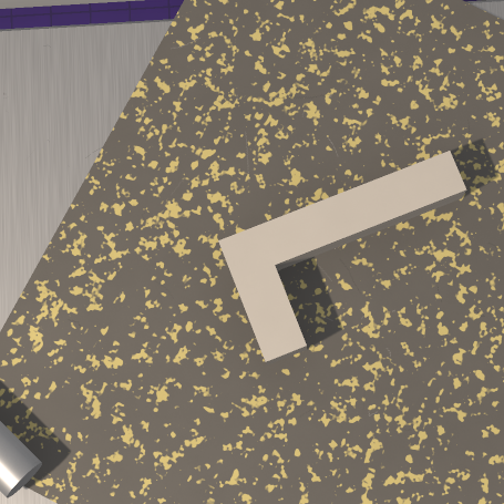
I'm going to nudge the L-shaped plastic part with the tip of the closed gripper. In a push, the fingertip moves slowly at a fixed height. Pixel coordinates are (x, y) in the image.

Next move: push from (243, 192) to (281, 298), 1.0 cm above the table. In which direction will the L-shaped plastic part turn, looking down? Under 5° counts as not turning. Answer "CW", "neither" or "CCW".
CCW

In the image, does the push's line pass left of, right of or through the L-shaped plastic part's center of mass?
Left of it

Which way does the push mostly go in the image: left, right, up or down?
down
